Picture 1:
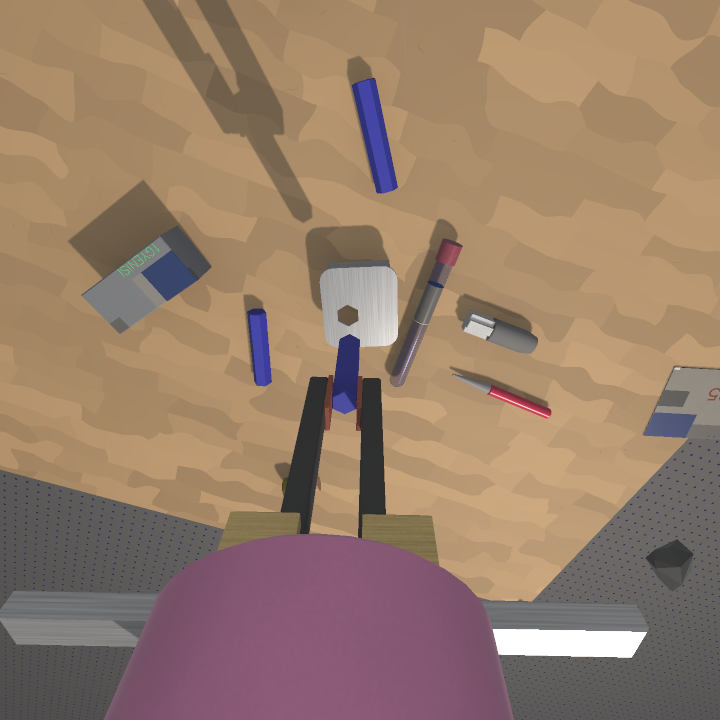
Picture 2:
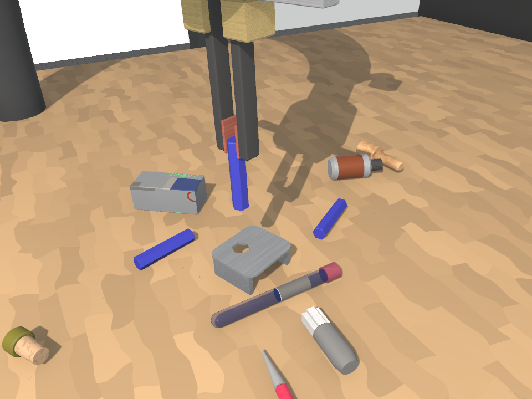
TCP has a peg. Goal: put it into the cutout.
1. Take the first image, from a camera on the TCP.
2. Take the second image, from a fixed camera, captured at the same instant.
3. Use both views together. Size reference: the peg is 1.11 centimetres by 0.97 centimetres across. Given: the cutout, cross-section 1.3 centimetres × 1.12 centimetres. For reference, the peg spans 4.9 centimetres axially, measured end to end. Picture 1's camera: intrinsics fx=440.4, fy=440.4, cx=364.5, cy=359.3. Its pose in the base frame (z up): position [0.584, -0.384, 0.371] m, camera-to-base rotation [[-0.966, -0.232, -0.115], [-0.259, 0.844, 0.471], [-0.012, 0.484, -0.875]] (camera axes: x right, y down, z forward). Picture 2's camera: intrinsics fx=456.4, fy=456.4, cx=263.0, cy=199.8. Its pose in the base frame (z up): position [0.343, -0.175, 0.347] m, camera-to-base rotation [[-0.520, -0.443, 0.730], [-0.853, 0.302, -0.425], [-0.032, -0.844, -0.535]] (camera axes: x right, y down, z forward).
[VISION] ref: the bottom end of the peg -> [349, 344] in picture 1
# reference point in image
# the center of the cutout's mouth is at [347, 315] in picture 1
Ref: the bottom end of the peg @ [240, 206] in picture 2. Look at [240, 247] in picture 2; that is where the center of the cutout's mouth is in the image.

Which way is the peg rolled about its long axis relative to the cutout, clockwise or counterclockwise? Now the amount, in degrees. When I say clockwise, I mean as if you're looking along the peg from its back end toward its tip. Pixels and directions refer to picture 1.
4° clockwise

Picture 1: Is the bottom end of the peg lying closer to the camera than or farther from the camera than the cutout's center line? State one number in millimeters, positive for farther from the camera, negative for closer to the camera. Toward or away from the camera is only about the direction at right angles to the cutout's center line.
-1

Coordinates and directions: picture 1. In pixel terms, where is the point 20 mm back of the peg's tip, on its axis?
[347, 365]

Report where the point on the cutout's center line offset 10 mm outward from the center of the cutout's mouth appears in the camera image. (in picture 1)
[347, 323]

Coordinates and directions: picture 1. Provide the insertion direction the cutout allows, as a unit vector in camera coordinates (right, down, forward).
[0.01, -0.48, 0.87]

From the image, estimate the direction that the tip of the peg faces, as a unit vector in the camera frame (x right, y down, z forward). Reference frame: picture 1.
[0.01, -0.50, 0.87]

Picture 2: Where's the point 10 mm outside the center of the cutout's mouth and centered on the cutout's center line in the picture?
[239, 236]

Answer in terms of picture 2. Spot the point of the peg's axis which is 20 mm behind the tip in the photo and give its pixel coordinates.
[238, 180]

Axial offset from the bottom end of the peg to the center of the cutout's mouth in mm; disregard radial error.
35 mm

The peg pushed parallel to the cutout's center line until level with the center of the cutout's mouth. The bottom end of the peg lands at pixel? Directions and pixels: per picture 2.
[243, 248]

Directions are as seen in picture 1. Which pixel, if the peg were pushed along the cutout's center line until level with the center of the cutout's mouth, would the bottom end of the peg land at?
[352, 314]
